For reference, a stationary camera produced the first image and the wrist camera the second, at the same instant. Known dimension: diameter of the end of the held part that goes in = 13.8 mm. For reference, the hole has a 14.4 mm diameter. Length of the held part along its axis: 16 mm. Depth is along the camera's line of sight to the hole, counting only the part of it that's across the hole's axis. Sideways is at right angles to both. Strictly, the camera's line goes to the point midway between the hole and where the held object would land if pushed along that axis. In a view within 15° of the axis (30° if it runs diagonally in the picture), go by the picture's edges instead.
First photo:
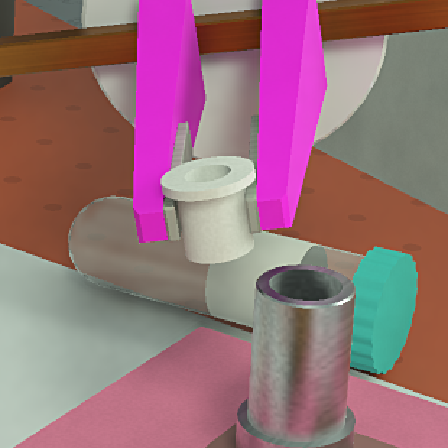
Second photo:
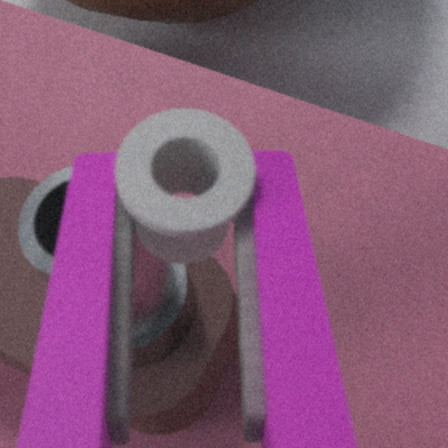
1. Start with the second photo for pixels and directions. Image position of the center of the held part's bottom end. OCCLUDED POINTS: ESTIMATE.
[182, 220]
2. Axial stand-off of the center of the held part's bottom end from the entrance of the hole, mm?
4.3 mm
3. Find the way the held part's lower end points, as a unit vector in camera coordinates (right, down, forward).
[-0.04, 0.55, 0.83]
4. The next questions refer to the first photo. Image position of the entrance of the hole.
[305, 284]
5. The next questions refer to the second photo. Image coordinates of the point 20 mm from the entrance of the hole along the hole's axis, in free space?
[37, 153]
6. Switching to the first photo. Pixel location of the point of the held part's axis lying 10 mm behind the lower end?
[212, 201]
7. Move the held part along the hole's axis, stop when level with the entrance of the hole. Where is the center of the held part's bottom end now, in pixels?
[219, 269]
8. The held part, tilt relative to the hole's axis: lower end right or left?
right
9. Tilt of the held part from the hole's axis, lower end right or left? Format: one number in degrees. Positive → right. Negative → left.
12
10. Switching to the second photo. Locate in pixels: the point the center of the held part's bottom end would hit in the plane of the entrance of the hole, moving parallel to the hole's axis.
[188, 233]
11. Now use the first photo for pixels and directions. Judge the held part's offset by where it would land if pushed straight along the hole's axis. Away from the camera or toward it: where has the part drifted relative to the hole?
Away from it
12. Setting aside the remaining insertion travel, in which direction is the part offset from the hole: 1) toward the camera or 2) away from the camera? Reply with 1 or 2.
2
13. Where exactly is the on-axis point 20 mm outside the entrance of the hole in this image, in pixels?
[312, 188]
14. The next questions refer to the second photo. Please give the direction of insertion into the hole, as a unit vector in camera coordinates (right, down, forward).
[0.17, 0.54, 0.82]
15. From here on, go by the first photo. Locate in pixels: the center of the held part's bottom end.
[220, 249]
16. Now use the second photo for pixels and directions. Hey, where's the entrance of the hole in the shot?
[77, 217]
